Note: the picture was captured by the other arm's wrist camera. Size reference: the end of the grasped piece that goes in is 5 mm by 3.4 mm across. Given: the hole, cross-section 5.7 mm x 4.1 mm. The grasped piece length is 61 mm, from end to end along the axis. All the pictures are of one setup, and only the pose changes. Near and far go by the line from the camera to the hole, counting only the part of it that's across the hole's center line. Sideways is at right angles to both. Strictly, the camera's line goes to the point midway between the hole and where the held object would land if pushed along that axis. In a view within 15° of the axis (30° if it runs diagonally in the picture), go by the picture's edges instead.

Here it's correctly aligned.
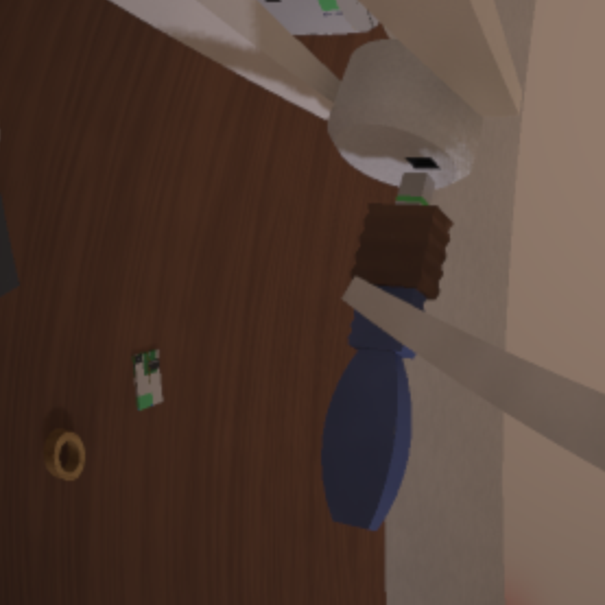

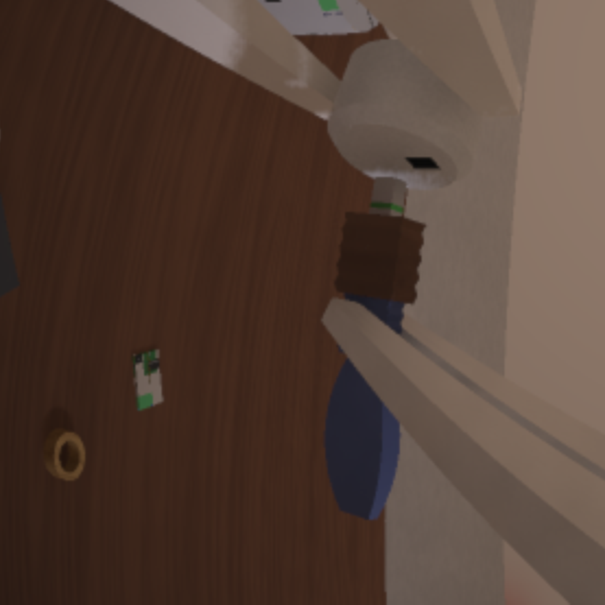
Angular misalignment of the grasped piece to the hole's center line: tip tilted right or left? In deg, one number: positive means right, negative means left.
-5
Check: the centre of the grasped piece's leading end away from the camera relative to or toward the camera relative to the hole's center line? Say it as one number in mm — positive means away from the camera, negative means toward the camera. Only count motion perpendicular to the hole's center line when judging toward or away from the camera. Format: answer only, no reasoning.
4
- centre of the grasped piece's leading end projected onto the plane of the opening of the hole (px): [395, 164]

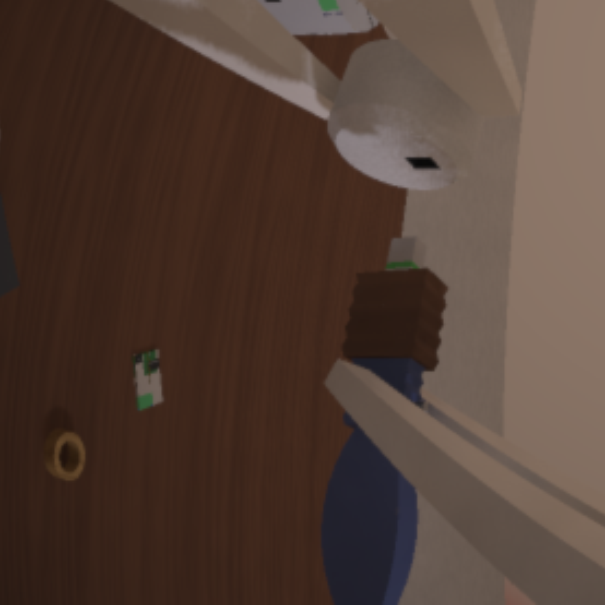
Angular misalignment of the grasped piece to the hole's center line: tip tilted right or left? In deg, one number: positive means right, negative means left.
-1
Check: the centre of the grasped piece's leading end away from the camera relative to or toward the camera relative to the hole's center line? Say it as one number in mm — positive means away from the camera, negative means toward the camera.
-3
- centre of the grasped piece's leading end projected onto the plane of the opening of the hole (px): [430, 157]

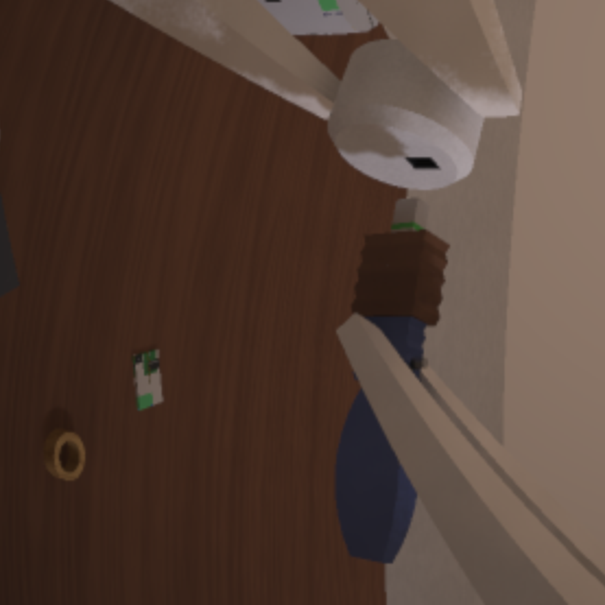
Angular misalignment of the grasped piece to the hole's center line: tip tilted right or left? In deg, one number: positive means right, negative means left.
-3
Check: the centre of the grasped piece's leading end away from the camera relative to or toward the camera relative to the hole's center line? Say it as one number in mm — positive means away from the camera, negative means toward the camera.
0
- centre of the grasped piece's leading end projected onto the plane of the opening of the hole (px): [423, 164]

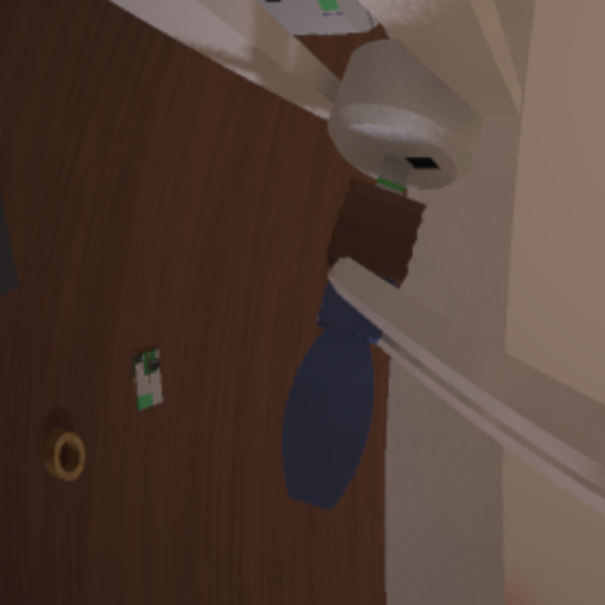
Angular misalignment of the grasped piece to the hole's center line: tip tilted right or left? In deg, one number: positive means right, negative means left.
3
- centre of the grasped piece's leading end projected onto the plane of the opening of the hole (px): [398, 158]

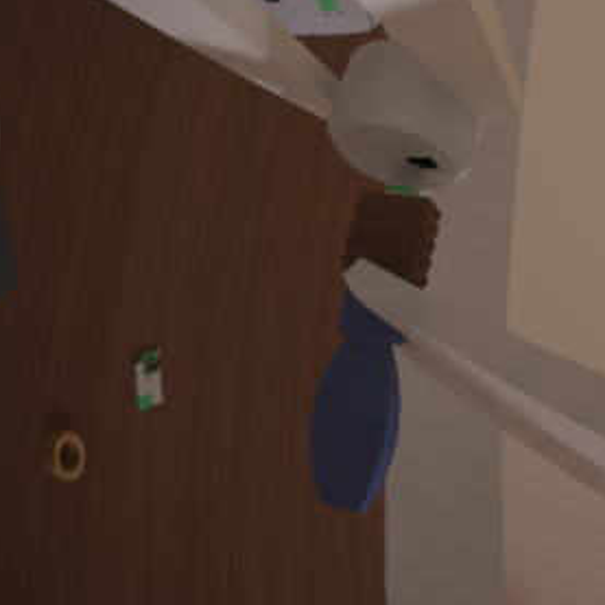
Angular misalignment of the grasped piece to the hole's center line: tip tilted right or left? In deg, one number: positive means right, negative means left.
0
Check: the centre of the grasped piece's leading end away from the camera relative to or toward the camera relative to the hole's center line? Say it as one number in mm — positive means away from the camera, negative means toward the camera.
2
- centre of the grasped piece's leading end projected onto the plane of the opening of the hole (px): [410, 165]

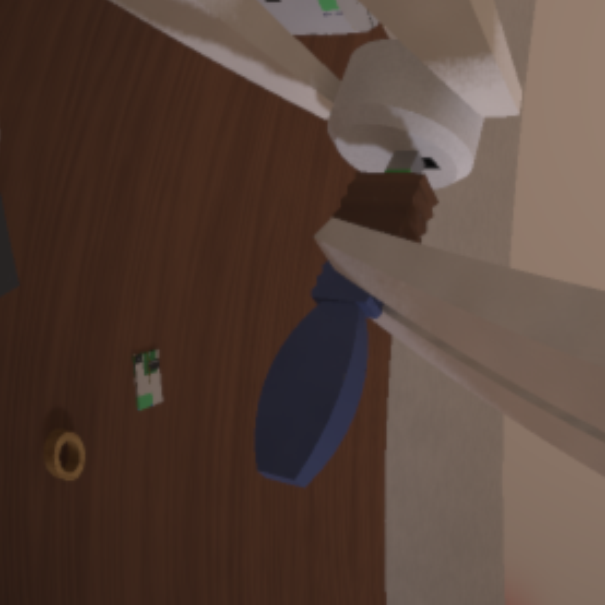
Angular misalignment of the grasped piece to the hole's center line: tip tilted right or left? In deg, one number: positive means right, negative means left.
8
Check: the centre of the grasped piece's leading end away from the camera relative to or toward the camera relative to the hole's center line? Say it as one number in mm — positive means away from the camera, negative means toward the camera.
-2
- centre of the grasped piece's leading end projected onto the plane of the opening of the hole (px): [410, 154]

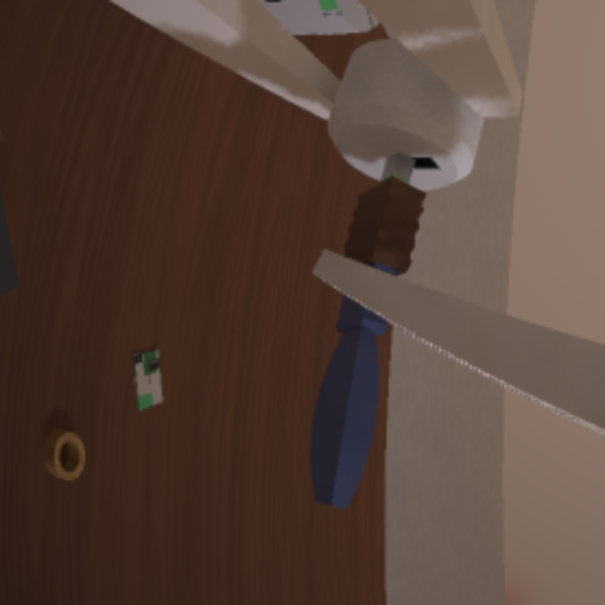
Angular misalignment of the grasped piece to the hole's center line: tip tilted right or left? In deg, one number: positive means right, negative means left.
0
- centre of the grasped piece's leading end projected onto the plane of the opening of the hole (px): [401, 157]
